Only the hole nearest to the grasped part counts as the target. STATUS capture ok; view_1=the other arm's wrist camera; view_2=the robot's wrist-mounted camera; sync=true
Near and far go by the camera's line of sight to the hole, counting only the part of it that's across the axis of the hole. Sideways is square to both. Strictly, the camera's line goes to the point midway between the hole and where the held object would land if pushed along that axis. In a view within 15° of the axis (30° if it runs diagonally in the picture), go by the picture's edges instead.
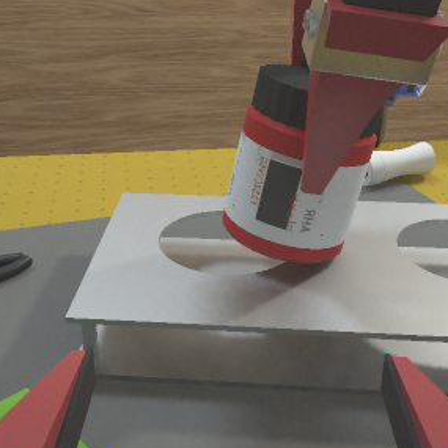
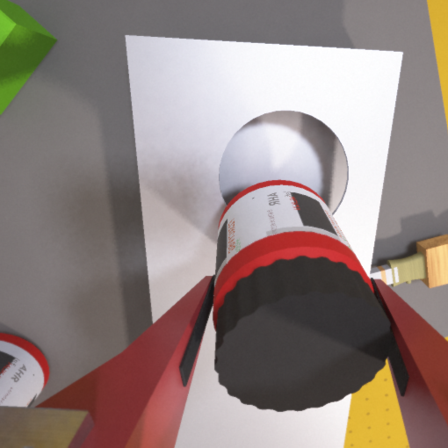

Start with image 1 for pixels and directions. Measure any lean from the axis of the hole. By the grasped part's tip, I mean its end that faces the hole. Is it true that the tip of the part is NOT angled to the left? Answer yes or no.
no
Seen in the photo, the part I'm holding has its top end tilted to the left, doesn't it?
No
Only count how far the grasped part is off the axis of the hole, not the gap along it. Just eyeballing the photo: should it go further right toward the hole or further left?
It should go further left.
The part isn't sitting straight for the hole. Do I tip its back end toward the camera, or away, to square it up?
Toward
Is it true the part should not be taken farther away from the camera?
No
